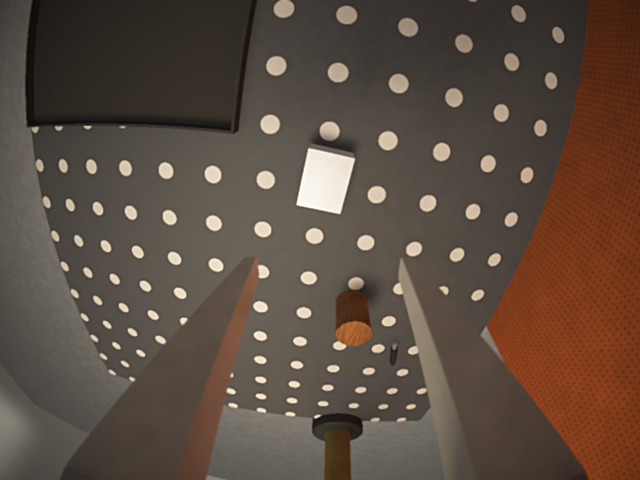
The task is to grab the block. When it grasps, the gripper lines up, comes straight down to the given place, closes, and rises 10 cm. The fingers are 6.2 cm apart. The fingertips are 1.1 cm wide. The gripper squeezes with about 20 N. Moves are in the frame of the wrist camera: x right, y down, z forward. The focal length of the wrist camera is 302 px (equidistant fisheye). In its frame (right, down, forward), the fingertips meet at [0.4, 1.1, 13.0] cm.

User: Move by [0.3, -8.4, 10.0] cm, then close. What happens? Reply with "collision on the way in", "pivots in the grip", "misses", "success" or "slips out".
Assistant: slips out

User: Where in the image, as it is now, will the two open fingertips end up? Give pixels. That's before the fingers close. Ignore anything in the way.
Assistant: [289, 148] and [367, 148]

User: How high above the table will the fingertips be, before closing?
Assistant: 1.5 cm
